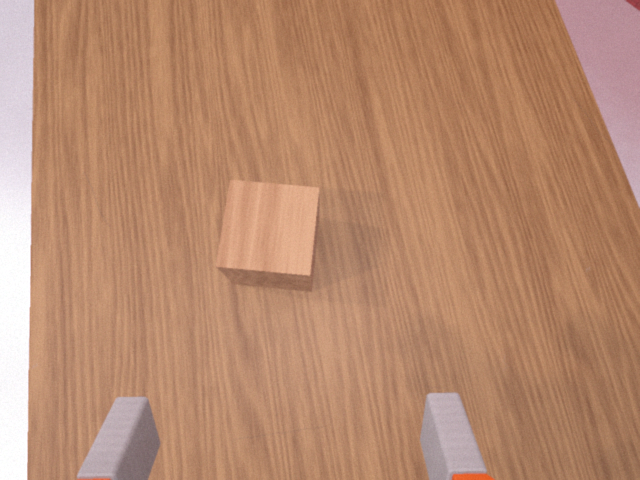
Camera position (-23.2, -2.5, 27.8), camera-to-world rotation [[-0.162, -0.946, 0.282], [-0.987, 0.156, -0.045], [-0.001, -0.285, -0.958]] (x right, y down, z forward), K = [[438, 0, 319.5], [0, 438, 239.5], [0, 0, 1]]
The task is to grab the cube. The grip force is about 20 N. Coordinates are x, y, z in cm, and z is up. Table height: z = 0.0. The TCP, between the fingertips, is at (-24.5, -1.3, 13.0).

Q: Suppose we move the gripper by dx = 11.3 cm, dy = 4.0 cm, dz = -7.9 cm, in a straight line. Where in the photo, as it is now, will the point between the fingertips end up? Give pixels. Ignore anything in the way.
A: (198, 201)

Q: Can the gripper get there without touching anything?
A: No

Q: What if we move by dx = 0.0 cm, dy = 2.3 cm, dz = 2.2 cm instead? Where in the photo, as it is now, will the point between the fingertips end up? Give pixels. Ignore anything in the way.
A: (198, 443)

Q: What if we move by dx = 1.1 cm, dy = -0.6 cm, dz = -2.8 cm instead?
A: (305, 378)

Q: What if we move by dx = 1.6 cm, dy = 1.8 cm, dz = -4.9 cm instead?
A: (250, 374)

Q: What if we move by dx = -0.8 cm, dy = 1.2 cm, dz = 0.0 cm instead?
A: (255, 453)

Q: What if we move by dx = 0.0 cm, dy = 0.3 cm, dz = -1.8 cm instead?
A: (283, 415)

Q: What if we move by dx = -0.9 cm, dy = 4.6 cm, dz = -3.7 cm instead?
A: (180, 454)

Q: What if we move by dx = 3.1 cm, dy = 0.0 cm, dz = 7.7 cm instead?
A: (230, 272)

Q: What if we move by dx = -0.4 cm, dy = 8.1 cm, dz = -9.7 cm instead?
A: (147, 433)
